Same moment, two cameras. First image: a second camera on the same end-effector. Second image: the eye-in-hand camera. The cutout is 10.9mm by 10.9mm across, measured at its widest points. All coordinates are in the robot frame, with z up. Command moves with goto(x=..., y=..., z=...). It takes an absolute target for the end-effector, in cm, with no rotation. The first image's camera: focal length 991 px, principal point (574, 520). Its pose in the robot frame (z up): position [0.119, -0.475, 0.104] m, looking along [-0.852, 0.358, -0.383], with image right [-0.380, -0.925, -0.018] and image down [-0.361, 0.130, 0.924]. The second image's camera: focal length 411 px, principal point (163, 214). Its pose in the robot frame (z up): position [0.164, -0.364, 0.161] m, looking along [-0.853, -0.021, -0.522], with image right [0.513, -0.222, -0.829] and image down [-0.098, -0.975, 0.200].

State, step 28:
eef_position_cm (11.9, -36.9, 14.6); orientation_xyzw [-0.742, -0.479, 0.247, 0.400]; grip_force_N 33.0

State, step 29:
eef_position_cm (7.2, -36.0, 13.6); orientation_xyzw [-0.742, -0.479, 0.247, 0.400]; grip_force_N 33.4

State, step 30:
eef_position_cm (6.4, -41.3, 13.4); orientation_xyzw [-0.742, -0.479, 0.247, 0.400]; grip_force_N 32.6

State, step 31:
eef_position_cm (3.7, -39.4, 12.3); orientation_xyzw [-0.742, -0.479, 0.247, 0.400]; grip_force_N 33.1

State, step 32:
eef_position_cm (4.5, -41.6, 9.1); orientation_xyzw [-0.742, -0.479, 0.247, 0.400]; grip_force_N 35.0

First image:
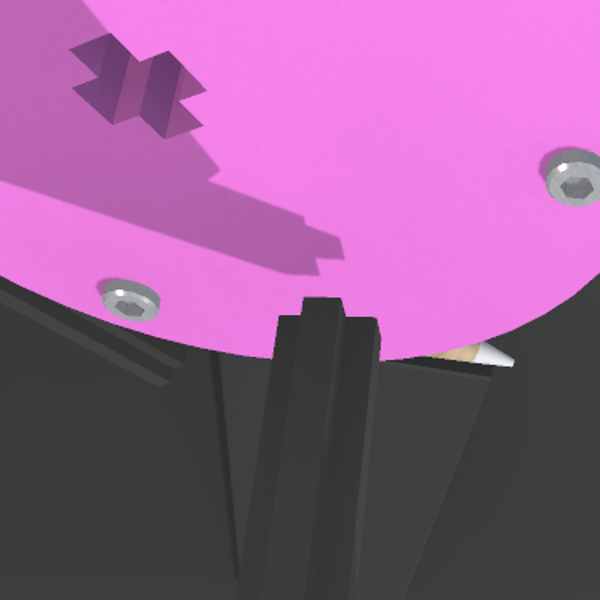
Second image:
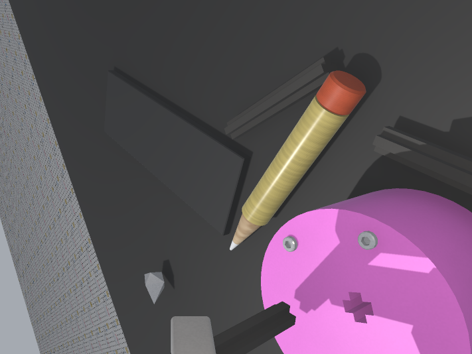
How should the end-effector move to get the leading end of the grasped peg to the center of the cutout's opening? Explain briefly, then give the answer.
Now at (4.5, -41.6, 9.1)
Move by (2.6, 0.2, -0.8)
x: 4.5 + 2.6 = 7.1
y: -41.6 + 0.2 = -41.4
z: 9.1 - 0.8 = 8.3
Final answer: goto(x=7.1, y=-41.4, z=8.3)
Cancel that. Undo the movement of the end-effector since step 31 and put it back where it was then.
goto(x=3.7, y=-39.4, z=12.3)
